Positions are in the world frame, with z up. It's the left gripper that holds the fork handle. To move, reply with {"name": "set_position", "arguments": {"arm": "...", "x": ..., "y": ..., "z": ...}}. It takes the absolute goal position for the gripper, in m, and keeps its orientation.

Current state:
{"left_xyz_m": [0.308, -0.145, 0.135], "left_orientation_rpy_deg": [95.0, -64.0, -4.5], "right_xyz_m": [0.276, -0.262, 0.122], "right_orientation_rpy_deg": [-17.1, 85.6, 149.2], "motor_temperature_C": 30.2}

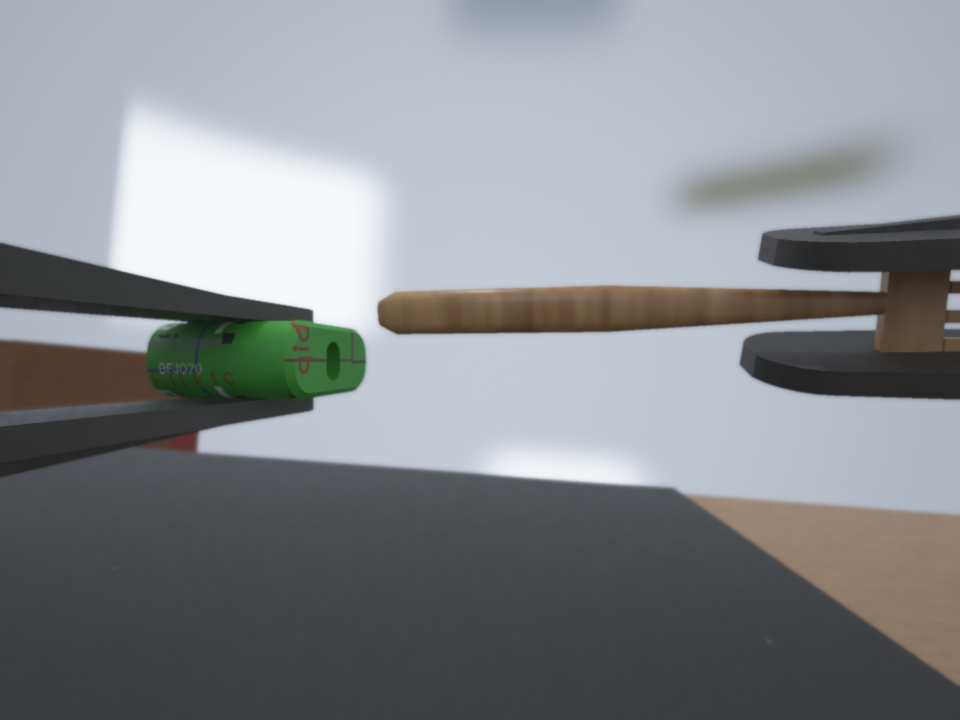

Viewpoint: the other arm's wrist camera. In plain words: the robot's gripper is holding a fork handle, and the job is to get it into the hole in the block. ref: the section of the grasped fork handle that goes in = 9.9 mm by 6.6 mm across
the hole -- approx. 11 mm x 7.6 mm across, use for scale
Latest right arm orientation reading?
[-17.1, 85.6, 149.2]
